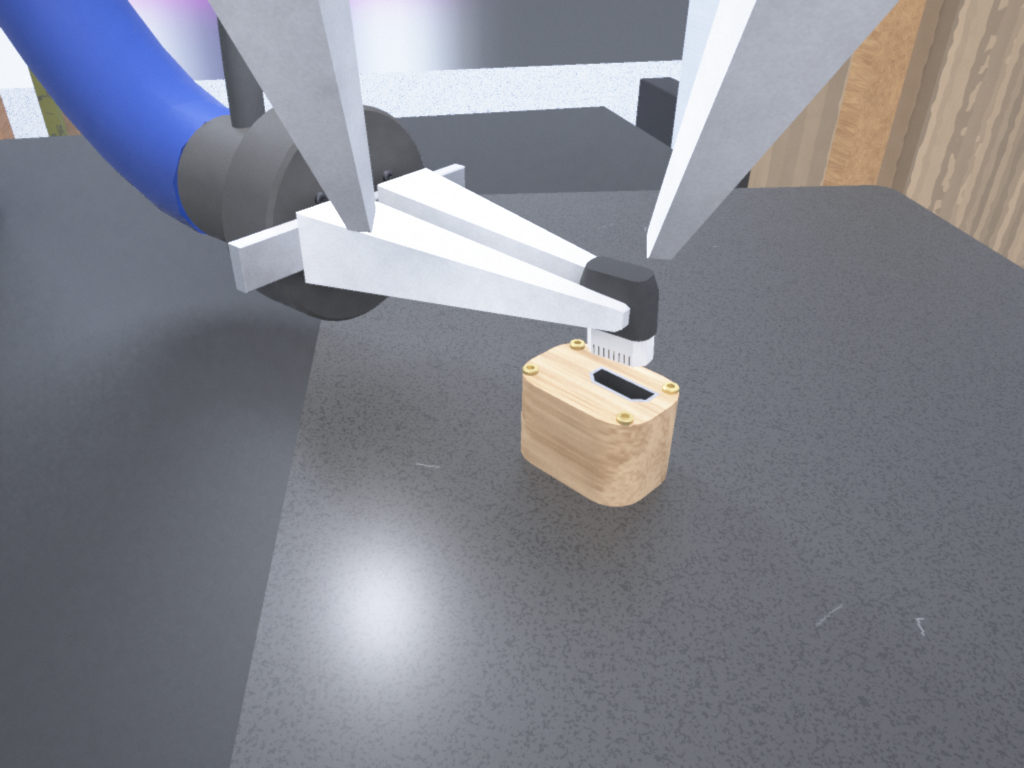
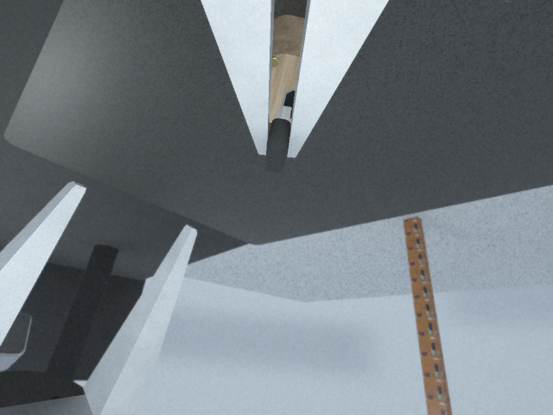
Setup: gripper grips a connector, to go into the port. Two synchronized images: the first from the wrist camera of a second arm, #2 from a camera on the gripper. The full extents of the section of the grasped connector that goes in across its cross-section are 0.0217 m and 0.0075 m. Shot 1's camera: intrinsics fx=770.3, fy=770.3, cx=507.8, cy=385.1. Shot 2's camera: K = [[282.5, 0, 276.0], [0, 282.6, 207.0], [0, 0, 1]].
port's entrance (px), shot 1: [620, 385]
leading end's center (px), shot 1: [617, 354]
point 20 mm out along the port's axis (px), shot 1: [626, 333]
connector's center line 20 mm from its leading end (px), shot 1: [618, 301]
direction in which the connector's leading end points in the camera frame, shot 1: [0.07, 0.80, 0.60]
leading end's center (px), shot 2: [283, 119]
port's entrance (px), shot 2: [290, 104]
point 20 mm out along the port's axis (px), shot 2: [288, 129]
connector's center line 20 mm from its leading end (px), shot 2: [277, 145]
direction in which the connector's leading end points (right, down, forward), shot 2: [0.18, -0.87, 0.45]
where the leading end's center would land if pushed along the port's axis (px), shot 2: [285, 103]
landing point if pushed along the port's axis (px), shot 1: [613, 389]
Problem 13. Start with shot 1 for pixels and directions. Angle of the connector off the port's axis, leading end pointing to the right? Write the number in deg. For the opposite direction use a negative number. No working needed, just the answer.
+4
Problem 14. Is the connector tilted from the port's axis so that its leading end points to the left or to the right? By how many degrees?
right, 4°
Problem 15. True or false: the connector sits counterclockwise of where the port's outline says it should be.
True.
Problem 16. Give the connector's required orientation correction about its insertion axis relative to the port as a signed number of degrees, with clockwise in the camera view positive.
8°
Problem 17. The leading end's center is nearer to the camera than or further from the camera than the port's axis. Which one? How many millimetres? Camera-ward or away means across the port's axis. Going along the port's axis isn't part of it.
nearer, 3 mm
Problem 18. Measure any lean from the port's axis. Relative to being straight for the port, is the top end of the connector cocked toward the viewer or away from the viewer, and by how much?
Toward the viewer, 5°
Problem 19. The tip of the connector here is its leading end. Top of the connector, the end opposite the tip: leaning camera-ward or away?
Camera-ward
